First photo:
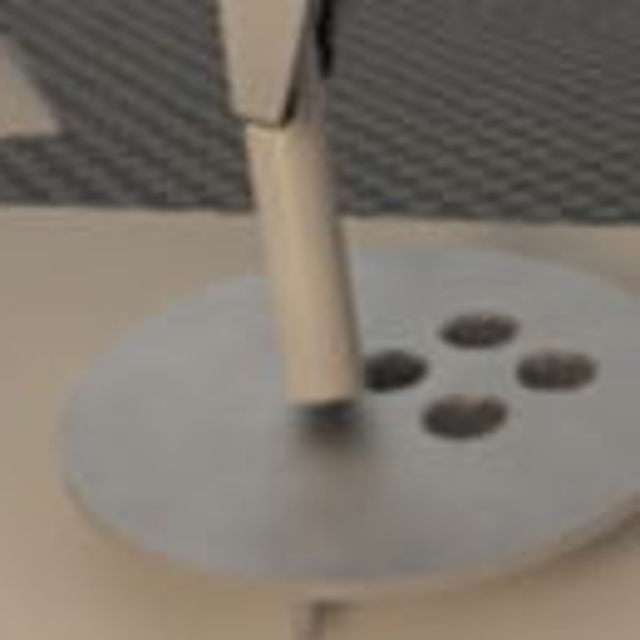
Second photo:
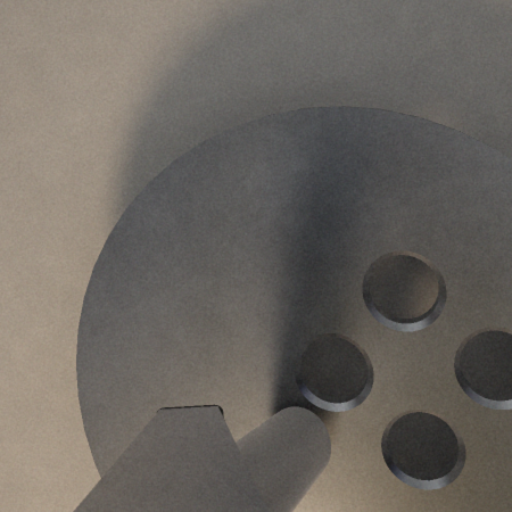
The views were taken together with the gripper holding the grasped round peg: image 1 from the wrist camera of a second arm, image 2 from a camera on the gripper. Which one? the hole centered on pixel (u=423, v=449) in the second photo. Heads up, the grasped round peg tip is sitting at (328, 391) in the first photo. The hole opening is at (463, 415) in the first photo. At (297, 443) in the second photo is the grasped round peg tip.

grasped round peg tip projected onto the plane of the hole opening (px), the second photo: (299, 435)
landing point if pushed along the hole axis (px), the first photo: (330, 407)
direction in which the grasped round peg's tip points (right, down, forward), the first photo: [0.10, 0.97, 0.24]

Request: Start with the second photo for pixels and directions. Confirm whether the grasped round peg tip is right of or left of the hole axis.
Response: left

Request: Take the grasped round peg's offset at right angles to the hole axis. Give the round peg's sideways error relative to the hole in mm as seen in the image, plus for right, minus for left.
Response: -33.4 mm

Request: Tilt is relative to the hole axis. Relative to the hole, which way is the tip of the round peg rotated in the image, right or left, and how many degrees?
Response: Right, 8 degrees

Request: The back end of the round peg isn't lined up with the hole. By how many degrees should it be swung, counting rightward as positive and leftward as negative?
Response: +8°

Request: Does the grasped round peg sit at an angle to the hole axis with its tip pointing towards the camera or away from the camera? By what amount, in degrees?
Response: 16 degrees away

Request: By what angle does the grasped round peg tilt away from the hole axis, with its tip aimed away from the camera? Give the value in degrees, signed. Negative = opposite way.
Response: 16
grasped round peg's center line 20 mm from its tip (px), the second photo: (277, 463)

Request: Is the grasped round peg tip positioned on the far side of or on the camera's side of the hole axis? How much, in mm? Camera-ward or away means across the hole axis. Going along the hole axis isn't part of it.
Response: 1.6 mm to the far side

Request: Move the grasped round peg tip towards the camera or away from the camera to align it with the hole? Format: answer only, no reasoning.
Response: towards
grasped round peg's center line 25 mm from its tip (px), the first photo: (312, 291)

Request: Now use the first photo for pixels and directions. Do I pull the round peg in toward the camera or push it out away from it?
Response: Pull it in toward the camera, 10.3 mm.

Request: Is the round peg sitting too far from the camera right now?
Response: Yes
